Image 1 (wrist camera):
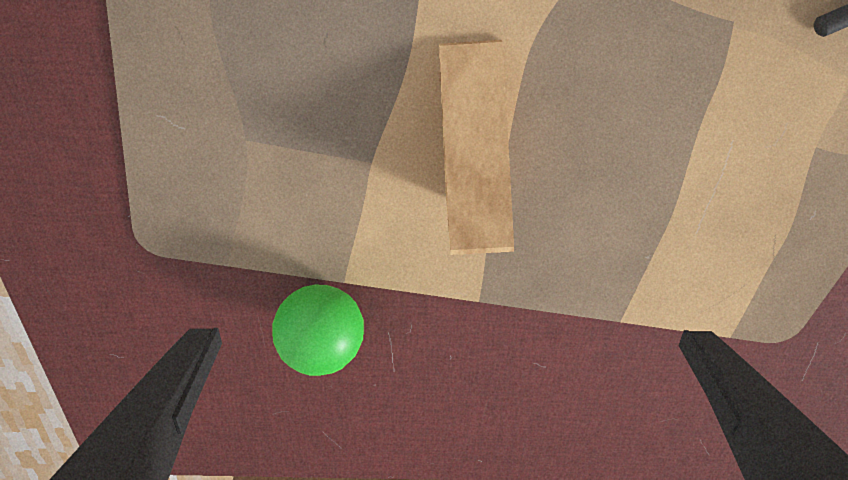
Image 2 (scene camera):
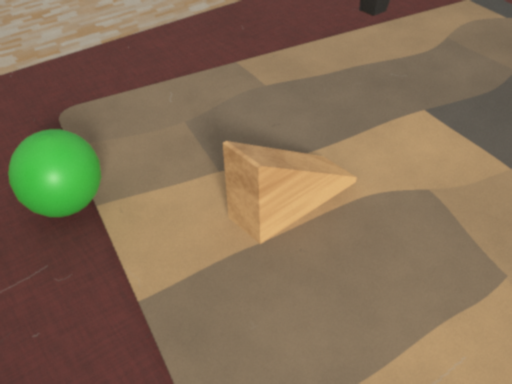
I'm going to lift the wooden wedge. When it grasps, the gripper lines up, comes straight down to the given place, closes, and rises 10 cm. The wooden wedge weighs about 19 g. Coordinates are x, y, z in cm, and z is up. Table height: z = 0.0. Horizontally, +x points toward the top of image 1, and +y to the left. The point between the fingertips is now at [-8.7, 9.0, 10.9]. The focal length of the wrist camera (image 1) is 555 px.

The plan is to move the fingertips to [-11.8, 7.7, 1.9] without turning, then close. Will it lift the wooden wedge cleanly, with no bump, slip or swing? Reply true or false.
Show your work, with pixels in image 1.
Open fingertips: [339, 236] and [602, 238]
Their height above the table: 1.9 cm
Way in: clear.
Between the pads: nothing. They close 0.6 cm to the side of it.
Answer: false

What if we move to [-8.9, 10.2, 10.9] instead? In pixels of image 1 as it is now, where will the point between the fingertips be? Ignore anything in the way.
[398, 344]

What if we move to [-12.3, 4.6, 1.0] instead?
[544, 236]

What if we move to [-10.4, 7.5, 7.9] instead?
[496, 308]

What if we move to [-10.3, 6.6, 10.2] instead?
[543, 366]

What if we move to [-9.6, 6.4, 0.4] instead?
[503, 171]

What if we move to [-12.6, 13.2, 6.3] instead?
[314, 329]

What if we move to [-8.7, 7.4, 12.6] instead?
[530, 391]

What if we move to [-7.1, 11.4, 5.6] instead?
[361, 172]
